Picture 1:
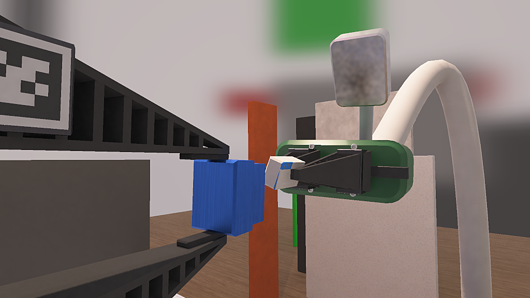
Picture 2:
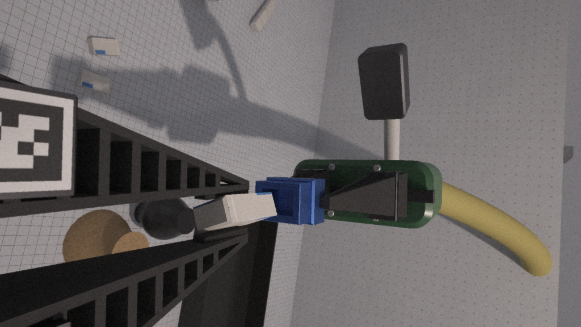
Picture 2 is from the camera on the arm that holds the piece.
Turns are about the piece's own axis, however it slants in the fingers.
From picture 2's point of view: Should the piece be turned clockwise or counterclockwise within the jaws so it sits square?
clockwise

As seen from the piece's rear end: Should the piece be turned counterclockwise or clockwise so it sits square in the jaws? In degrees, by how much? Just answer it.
clockwise, 20°
